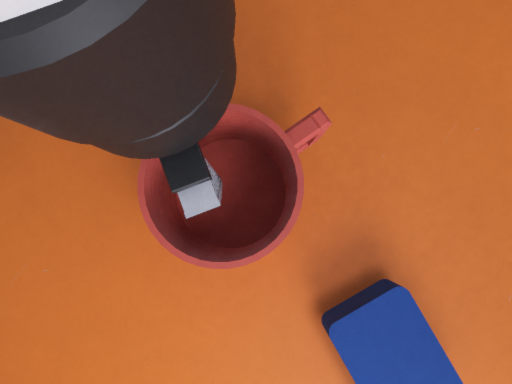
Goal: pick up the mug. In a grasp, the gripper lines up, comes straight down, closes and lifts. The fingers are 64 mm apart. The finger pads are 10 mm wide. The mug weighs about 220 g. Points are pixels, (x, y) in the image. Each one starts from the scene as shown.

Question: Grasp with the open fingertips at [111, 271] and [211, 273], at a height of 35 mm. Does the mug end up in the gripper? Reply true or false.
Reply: false

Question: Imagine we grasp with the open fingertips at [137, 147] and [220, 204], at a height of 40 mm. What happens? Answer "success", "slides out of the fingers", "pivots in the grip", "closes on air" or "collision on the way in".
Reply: success

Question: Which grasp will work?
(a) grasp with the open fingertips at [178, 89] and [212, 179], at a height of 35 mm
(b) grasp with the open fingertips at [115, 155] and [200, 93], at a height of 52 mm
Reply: (a)

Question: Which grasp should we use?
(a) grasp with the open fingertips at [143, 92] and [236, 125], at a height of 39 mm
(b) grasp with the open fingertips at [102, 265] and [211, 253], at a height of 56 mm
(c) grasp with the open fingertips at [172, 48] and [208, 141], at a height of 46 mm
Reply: (c)

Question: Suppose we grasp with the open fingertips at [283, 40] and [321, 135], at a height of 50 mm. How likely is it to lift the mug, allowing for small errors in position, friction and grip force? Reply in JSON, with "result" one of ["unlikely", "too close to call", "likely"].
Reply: {"result": "too close to call"}
